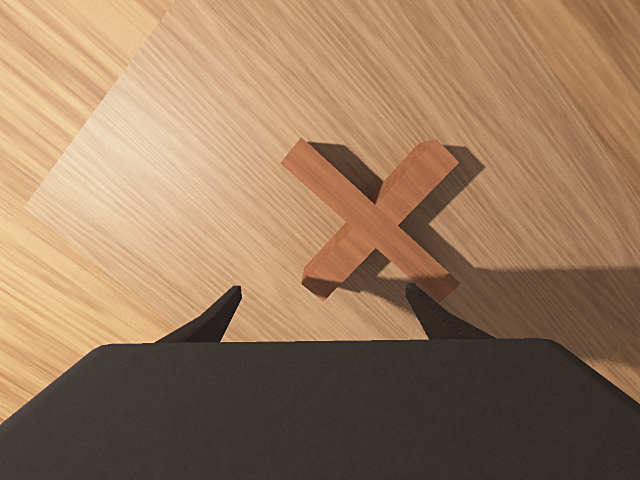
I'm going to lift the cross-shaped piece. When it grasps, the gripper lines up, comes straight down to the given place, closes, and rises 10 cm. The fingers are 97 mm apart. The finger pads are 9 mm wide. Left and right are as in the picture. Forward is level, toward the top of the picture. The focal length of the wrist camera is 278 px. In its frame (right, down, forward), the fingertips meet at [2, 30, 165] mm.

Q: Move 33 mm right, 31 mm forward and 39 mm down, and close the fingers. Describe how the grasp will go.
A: It's held firmly, and lifts cleanly.
